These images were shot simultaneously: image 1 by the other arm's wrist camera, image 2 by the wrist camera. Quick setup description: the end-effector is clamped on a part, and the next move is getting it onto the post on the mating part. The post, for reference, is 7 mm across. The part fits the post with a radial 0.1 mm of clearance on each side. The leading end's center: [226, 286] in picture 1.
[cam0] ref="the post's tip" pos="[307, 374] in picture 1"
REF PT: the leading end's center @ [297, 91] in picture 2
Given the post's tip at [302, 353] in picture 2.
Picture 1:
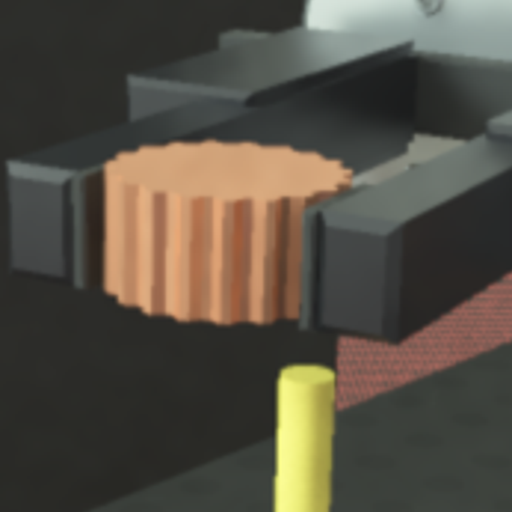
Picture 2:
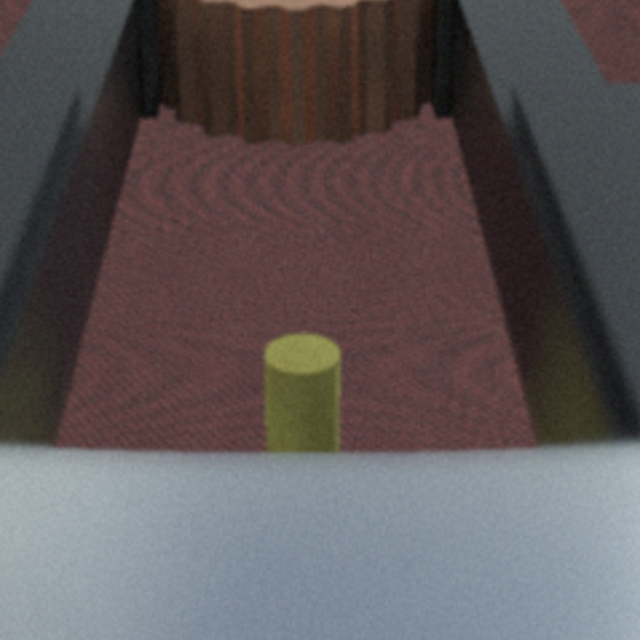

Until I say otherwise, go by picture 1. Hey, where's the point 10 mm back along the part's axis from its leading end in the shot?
[228, 200]

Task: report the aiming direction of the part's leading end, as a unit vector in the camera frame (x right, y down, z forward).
[-0.04, 0.92, 0.40]

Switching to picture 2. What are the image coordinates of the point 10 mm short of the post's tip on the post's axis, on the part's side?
[301, 259]

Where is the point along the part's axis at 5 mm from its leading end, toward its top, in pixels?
[296, 45]

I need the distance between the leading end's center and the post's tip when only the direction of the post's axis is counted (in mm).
17.3 mm

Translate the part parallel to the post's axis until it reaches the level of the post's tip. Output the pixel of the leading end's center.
[297, 240]

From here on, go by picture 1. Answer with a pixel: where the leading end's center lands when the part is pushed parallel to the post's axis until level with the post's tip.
[223, 428]

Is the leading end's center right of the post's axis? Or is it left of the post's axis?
Left

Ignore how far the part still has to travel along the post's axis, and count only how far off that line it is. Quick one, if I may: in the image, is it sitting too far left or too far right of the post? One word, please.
left

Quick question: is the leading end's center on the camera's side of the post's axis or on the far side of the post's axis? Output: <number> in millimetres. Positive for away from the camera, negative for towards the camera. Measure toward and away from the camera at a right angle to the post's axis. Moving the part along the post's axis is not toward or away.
-20.2

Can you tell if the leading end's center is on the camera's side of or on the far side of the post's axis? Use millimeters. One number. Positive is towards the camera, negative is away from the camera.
20.2
